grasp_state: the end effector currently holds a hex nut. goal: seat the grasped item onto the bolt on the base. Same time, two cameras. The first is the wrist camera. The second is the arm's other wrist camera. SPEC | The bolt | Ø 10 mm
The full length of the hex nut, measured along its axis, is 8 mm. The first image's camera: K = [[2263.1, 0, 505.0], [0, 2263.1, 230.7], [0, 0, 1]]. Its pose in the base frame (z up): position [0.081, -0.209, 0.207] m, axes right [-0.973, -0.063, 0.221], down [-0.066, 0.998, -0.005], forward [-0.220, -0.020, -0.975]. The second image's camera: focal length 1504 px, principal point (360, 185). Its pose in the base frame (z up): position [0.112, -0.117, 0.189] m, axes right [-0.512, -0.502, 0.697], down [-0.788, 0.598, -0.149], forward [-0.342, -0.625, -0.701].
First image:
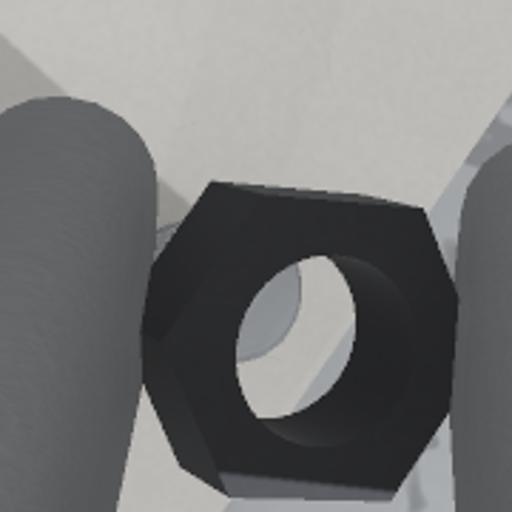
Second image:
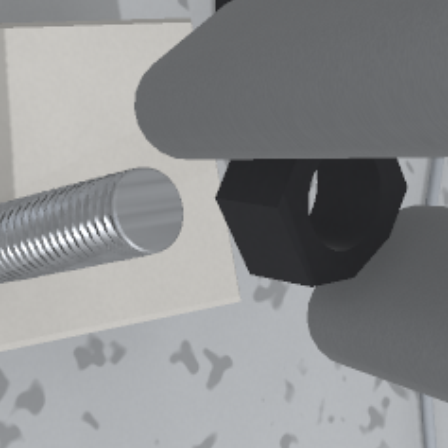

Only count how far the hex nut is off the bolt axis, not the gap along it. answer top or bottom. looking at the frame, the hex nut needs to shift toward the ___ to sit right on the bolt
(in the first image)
top

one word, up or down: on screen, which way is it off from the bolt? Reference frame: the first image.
down

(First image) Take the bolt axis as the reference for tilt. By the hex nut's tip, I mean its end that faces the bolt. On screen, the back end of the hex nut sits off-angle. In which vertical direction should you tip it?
Up

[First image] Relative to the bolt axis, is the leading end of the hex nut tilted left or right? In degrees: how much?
Left, 13.8°

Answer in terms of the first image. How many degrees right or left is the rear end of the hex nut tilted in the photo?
13.8° right.
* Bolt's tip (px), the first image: (231, 289)
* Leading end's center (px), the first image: (271, 328)
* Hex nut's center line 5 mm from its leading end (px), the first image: (303, 341)
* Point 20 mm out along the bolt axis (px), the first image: (266, 296)
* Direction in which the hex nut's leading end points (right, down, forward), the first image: [-0.45, -0.11, 0.89]
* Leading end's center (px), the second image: (281, 187)
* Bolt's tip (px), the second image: (150, 209)
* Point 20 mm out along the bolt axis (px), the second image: (269, 182)
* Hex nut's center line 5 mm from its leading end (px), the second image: (318, 193)
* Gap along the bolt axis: 23.3 mm
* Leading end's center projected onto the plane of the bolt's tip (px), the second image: (140, 219)
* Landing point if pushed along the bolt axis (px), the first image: (229, 315)

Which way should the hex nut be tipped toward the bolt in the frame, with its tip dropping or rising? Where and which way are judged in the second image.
dropping

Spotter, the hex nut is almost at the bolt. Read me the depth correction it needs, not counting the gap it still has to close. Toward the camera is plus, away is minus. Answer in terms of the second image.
-1.5 mm
